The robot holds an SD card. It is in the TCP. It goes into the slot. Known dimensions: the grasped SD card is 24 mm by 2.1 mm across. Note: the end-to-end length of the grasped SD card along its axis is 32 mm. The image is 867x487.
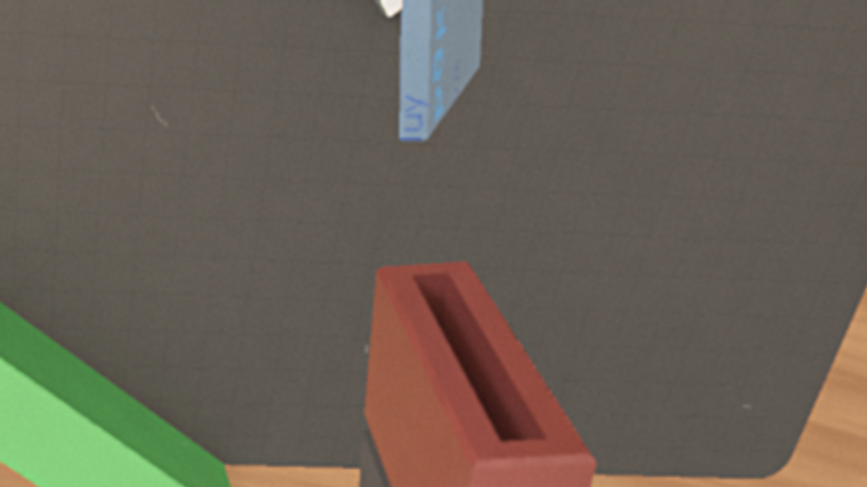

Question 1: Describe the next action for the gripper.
Tilt the SD card's rear end 4° right and 3° toward the camera, pivoting on its leading end. Roll it 24° counterclockwise, as seen from its rear end. Shift the SD card 4.2 mm right and 27.8 mm toward the camera. Then slide it straight in.
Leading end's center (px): [443, 101]
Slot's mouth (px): [471, 347]
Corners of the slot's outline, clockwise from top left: [411, 275], [448, 272], [547, 439], [500, 442]
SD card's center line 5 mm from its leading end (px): [445, 39]
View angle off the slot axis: 63°
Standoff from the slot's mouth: 8.5 mm
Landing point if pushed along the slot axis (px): [432, 199]
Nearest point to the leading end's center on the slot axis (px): [487, 231]
